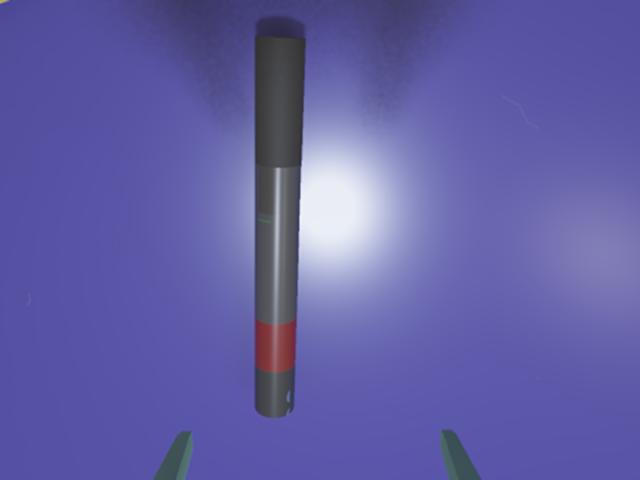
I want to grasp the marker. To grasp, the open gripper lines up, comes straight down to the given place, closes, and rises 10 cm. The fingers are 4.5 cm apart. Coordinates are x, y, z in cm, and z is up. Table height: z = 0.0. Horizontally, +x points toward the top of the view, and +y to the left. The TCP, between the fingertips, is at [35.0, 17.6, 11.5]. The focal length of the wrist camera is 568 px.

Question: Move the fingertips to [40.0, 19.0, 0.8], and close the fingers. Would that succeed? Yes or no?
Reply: Yes
